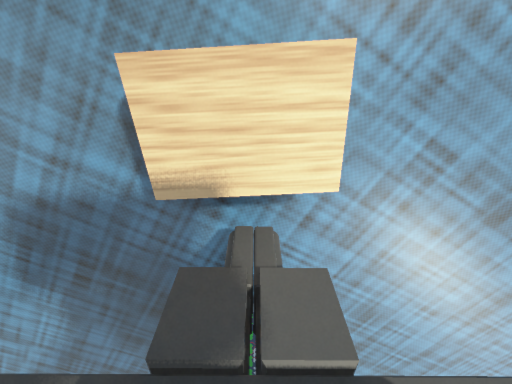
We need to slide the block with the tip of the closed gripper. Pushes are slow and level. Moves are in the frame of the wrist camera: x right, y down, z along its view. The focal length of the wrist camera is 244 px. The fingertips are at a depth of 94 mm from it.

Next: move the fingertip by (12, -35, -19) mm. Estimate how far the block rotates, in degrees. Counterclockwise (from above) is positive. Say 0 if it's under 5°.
16

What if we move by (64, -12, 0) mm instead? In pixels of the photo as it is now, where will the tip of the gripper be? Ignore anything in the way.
(419, 217)

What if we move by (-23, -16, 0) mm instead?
(193, 207)

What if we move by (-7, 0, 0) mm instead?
(234, 249)
